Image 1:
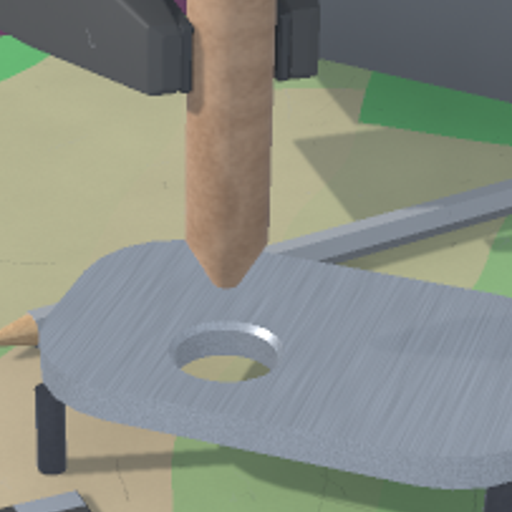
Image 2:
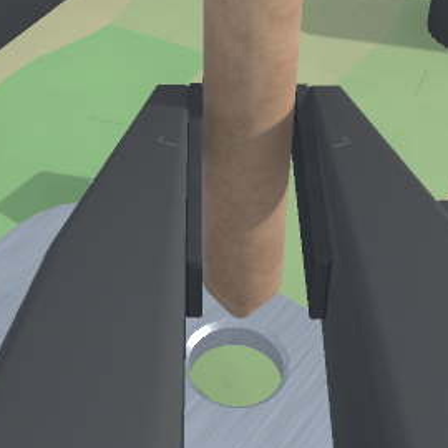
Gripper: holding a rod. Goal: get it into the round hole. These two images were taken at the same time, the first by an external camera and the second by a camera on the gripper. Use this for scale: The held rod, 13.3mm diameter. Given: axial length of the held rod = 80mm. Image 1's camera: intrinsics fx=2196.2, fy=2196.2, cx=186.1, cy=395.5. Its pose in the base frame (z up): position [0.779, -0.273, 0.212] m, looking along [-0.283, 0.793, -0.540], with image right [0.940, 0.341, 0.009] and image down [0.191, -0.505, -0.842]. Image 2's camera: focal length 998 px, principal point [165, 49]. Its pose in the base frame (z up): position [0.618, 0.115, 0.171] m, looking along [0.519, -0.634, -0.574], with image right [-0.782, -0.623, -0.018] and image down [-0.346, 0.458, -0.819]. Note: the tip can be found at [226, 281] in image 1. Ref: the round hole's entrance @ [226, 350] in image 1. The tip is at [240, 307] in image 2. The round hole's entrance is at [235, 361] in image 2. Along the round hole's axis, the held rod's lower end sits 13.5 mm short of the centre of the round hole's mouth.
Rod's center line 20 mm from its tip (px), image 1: [228, 170]
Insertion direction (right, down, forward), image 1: [-0.01, 0.84, 0.54]
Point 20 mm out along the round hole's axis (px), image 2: [238, 284]
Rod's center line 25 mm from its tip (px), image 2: [244, 200]
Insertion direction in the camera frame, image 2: [0.02, 0.82, 0.57]
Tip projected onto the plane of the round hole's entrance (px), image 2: [238, 358]
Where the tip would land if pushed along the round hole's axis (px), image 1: [224, 353]

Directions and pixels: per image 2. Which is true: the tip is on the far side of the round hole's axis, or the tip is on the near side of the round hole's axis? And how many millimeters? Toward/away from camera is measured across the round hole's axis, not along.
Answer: 0.6 mm to the far side

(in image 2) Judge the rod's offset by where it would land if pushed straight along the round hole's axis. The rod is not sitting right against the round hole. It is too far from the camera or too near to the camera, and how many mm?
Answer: Too far from the camera, by 0.6 mm.
